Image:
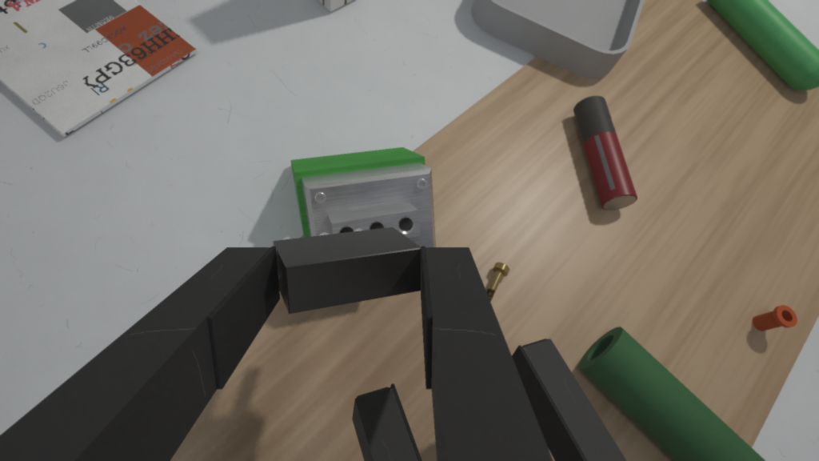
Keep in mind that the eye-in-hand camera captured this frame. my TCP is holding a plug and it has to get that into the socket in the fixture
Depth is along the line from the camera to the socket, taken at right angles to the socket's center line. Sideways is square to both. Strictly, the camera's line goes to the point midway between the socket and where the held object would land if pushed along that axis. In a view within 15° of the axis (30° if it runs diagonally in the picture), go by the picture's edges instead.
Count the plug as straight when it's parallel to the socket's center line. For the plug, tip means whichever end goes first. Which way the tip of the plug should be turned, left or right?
It should be turned to the right.

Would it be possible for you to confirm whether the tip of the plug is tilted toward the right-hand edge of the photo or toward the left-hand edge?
It is tilted toward the left-hand edge.

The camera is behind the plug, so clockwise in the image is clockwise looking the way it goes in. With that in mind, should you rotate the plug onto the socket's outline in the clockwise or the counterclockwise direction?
Rotate it in the counterclockwise direction.

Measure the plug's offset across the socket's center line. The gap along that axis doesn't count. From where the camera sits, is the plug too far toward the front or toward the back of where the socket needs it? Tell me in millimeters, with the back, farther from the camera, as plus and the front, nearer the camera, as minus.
-14 mm

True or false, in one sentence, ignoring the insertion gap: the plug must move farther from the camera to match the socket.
True, it must move farther from the camera.

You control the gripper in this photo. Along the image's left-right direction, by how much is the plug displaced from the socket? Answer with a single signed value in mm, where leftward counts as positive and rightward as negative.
+18 mm
